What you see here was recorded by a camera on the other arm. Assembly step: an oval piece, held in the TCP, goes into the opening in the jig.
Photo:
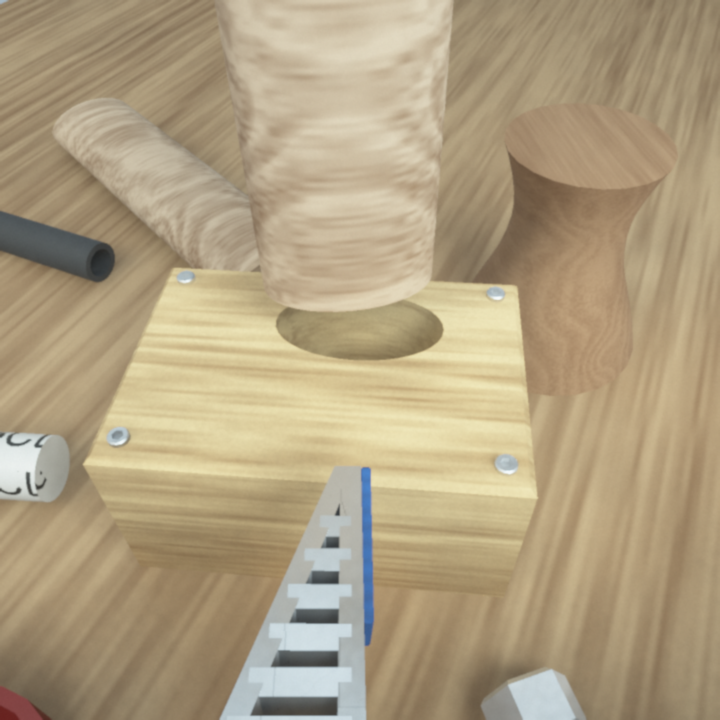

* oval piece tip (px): (348, 283)
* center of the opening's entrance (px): (359, 325)
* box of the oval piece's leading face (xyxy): [271, 257, 425, 311]
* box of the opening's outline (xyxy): [275, 293, 442, 360]
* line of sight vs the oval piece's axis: 48°
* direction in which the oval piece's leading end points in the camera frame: [0.02, 0.66, 0.75]
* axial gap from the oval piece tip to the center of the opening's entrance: 12 mm
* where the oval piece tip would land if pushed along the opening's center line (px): (350, 325)
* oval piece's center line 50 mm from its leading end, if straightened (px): (339, 34)

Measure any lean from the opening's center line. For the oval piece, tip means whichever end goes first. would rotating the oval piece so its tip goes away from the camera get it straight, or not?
no

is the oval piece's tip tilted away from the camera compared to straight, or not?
yes

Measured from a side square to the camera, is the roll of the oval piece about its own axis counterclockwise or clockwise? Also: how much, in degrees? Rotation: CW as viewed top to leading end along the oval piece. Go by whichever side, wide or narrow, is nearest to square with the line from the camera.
counterclockwise, 5°

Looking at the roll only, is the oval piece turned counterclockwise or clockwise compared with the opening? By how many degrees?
counterclockwise, 12°

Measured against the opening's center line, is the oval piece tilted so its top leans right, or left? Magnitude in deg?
0°
